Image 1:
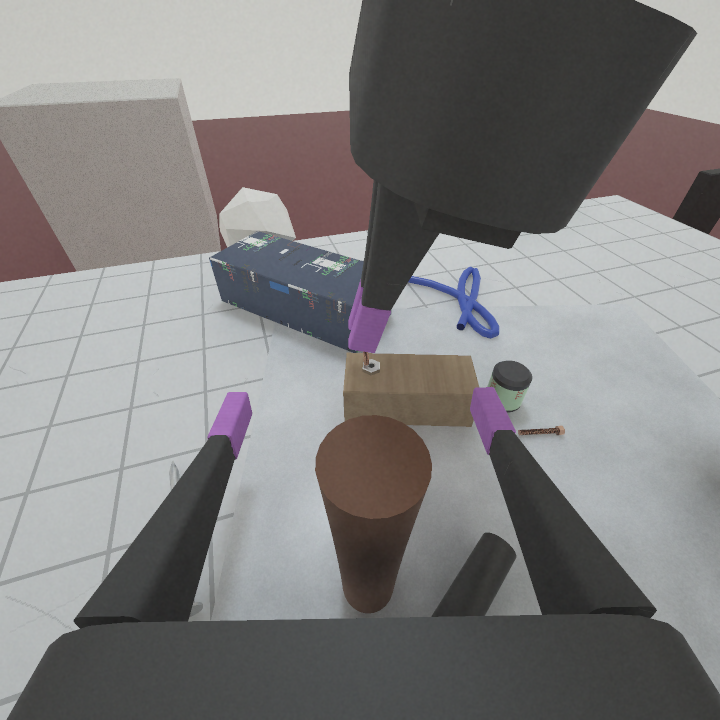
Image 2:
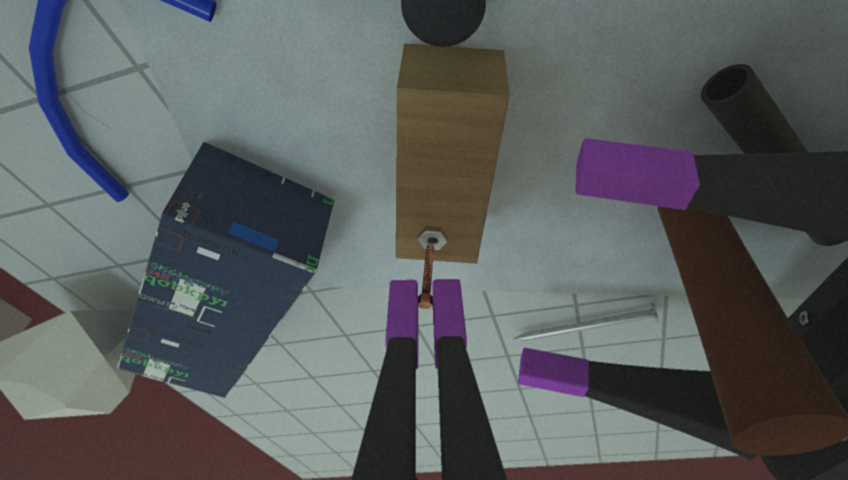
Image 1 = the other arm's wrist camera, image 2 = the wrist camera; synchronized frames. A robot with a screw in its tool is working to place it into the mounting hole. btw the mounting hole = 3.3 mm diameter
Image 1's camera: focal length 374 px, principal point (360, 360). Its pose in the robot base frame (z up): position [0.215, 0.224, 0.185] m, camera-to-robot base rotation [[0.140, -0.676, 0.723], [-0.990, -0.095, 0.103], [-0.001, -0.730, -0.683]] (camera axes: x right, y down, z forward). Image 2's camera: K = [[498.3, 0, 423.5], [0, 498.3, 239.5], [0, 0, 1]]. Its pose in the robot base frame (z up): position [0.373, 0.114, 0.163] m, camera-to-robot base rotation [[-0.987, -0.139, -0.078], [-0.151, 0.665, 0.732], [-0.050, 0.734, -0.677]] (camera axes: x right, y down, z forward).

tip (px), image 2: (430, 247)
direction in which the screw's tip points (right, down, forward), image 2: [0.08, -0.76, 0.64]

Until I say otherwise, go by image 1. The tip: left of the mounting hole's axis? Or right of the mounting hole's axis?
left

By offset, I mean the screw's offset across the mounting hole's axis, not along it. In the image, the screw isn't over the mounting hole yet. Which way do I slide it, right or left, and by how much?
Right, 3 mm
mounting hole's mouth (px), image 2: (432, 241)
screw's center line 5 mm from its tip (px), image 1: (365, 356)
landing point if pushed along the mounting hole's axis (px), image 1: (366, 364)
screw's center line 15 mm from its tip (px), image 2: (427, 282)
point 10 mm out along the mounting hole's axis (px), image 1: (371, 350)
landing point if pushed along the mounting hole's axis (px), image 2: (430, 246)
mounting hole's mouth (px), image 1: (371, 364)
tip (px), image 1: (366, 363)

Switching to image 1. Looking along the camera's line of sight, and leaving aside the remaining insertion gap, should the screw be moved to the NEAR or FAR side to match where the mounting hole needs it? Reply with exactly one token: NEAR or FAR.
NEAR

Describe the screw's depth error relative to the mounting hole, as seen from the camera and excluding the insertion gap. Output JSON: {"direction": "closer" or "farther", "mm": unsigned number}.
{"direction": "farther", "mm": 1}
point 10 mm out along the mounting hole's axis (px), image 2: (431, 264)

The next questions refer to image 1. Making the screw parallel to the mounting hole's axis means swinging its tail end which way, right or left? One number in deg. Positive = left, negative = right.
-2.6
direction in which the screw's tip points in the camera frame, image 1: [0.05, 0.75, 0.66]

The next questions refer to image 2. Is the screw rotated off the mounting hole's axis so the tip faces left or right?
right

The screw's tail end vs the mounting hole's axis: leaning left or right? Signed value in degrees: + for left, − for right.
1.5

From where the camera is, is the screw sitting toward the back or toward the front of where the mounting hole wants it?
back
